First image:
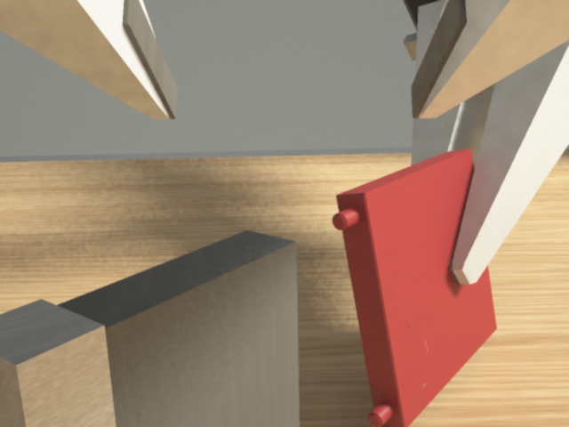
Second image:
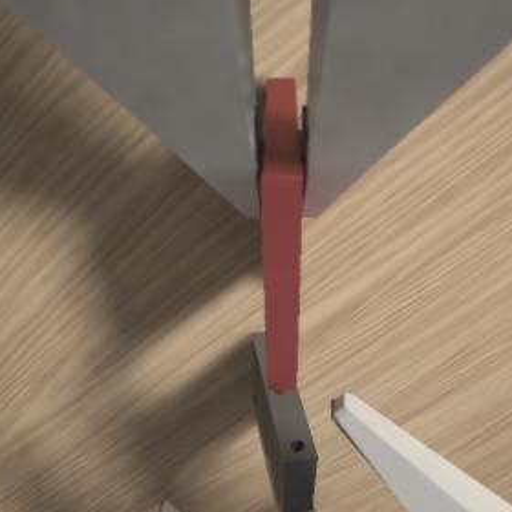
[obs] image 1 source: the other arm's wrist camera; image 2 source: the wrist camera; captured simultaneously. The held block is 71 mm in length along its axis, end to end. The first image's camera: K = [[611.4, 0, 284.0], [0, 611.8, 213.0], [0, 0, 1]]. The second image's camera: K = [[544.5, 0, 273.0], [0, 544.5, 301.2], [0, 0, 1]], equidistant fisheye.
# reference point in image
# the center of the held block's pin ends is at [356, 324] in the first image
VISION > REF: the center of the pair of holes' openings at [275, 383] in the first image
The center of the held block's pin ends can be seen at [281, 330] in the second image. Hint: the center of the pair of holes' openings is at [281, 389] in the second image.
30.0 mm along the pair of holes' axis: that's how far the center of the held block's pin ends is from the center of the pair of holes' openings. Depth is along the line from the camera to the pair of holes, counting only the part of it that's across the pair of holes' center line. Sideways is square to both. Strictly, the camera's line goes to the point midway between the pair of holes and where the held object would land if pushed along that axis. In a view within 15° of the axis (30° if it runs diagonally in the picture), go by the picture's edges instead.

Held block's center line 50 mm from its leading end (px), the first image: [445, 260]
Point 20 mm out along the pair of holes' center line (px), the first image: [332, 341]
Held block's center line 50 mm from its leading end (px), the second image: [281, 191]
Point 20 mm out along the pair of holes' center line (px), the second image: [281, 351]
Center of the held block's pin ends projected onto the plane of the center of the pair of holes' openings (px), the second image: [281, 389]
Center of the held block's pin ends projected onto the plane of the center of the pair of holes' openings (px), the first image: [275, 383]
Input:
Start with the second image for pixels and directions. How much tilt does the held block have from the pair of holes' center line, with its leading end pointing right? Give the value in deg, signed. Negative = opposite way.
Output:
0
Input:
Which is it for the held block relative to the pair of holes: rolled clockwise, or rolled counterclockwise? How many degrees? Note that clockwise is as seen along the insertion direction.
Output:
Clockwise, 12°
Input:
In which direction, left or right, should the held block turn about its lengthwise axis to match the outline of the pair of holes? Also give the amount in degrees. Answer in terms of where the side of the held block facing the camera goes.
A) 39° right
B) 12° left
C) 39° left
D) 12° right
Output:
D
